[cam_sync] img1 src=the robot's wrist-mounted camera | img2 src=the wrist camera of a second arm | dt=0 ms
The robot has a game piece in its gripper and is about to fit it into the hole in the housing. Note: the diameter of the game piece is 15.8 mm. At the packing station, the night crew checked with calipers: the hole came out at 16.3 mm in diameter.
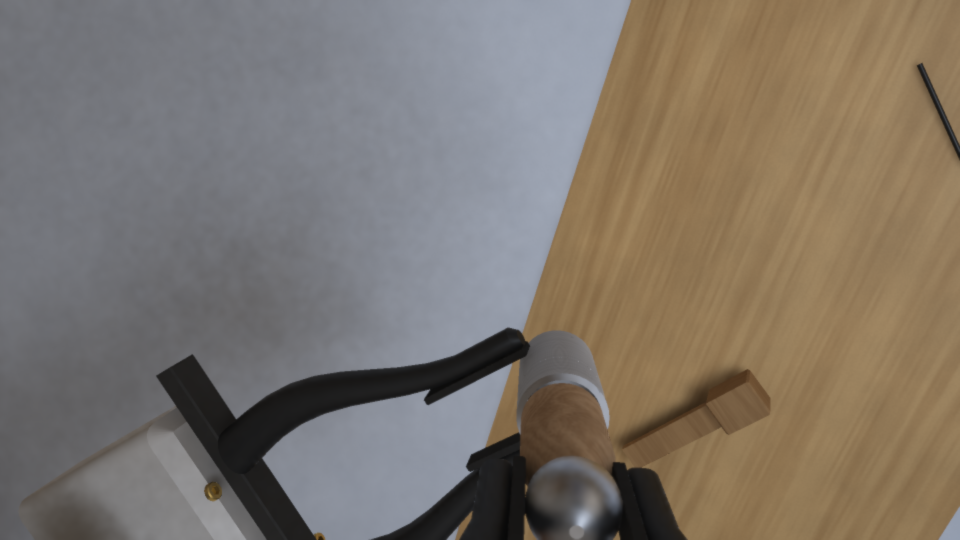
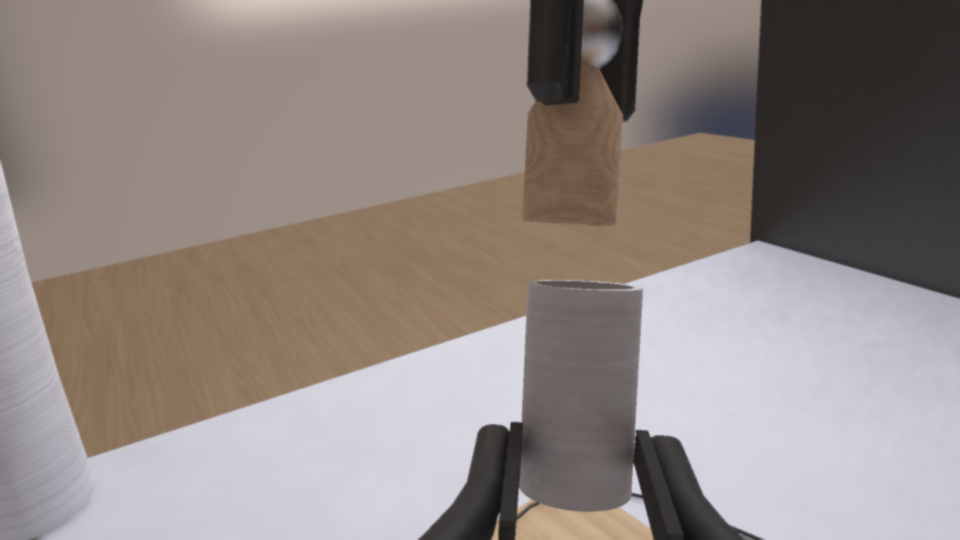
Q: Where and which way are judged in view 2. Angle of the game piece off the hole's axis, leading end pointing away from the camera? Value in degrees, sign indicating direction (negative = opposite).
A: 0
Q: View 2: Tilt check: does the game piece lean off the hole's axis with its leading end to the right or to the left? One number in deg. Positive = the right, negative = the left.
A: 0
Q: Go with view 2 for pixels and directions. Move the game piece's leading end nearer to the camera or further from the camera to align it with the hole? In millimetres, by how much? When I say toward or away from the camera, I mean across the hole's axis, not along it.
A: 1.0 mm nearer
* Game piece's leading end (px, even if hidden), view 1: (562, 421)
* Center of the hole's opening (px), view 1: (562, 417)
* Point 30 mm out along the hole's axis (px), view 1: (570, 486)
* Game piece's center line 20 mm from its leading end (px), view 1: (568, 468)
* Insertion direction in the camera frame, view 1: [0.08, -0.17, 0.98]
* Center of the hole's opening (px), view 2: (584, 284)
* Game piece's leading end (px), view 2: (568, 224)
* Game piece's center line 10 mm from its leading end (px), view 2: (572, 164)
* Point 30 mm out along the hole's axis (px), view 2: (593, 103)
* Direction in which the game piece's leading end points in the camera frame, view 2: [-0.05, 1.00, 0.07]
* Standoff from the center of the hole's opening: 10.1 mm
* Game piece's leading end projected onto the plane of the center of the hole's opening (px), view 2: (565, 283)
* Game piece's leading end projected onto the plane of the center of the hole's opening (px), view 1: (559, 402)
